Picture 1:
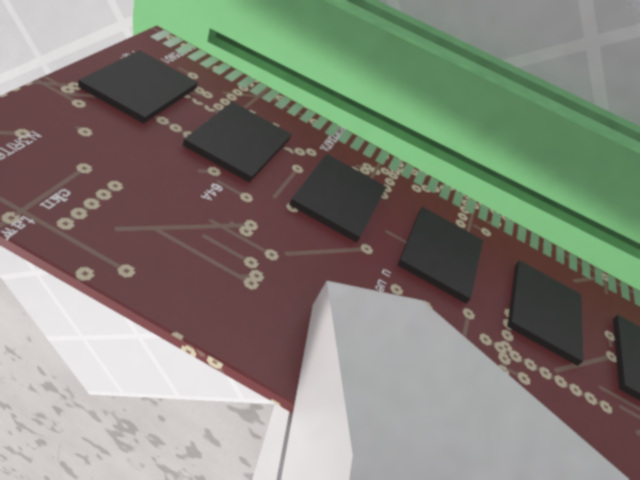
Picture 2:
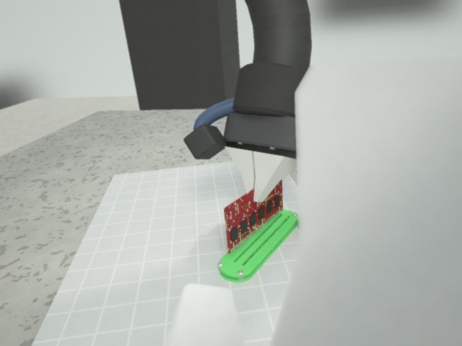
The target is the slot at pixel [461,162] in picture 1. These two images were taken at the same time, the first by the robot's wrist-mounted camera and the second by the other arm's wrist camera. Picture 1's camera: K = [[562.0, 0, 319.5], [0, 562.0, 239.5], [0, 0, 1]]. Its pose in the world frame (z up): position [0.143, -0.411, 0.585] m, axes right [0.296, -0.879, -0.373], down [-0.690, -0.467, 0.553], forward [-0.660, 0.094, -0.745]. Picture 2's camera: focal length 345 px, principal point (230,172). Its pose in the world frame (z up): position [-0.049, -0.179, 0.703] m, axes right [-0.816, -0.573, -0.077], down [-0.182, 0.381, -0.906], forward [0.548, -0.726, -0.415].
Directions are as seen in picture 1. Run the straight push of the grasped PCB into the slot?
No. Twist the grasped PCB 3 deg counterclockwise, as seen from its rear end. Move the grasped PCB 3.6 mm right. Then push it straight in.
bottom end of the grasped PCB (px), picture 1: (427,178)
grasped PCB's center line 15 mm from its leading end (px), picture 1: (403,234)
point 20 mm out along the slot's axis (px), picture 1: (432,232)
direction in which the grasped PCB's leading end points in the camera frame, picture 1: [0.34, -0.55, 0.77]
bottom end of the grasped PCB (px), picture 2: (258,229)
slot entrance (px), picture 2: (260,235)
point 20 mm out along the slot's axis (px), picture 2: (259,218)
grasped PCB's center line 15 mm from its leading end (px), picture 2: (257,216)
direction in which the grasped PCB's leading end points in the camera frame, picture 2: [0.08, 0.92, 0.38]
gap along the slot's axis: 8.9 mm
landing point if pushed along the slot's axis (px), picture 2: (258,237)
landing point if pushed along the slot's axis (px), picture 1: (440,151)

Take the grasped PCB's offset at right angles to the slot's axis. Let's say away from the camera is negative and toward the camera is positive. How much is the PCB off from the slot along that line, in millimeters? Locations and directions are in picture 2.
+3.1 mm

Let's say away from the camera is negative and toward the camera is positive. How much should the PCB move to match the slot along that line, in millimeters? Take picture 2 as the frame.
-3.1 mm

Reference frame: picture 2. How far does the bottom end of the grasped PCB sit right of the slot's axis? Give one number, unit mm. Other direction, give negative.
-1.9
